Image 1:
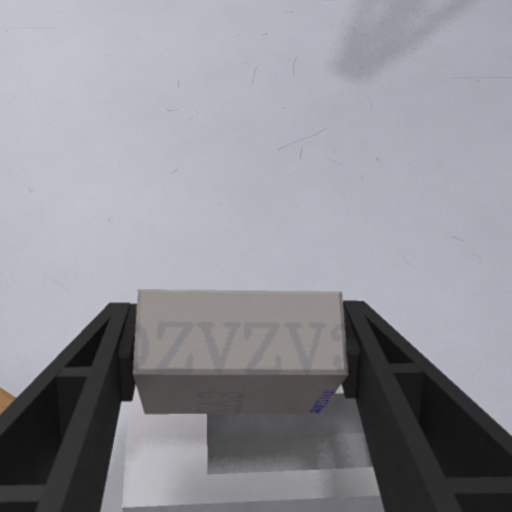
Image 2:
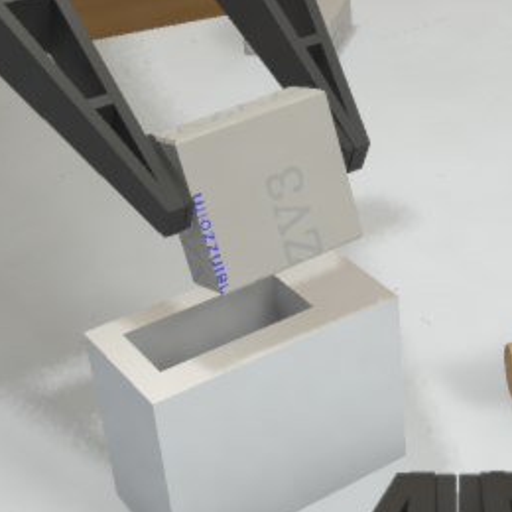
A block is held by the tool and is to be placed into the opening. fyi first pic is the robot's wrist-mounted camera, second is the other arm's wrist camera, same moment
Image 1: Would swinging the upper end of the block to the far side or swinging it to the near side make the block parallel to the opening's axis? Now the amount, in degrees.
17.6° to the far side

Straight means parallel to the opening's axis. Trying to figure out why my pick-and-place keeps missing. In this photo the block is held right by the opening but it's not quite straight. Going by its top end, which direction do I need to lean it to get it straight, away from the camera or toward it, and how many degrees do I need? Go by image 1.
Away from the camera, 17.6°

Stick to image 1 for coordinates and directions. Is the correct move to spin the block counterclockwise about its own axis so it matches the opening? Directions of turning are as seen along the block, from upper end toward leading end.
Yes

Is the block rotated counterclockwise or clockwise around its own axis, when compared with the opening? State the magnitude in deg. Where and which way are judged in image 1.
1.7° clockwise

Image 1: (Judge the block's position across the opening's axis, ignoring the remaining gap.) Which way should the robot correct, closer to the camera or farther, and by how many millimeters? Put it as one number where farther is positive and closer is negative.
-3.3 mm

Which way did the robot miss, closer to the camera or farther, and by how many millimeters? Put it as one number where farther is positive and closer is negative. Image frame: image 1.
+3.3 mm

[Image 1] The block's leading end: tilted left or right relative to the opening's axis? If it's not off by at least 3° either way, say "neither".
Left
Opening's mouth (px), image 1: [295, 431]
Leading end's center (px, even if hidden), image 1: [232, 378]
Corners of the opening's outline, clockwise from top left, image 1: [206, 398], [376, 391], [390, 466], [207, 474]
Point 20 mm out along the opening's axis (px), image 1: [303, 374]
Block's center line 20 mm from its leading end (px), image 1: [237, 348]
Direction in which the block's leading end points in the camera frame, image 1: [-0.07, 0.46, 0.89]
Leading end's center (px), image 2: [280, 261]
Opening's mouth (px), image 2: [219, 320]
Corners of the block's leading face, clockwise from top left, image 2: [199, 285], [331, 230], [359, 237], [224, 295]
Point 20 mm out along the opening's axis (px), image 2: [207, 233]
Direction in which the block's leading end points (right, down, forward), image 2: [0.22, 0.92, 0.34]
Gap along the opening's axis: 11.3 mm
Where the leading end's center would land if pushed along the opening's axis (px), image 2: [285, 309]
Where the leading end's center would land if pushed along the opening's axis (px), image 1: [231, 410]

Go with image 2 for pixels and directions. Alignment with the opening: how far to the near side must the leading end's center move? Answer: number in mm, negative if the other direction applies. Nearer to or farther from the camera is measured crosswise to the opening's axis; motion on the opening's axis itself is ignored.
1.0

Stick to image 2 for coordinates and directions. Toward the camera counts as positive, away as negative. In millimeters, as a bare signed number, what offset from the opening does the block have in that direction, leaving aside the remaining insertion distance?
-1.0
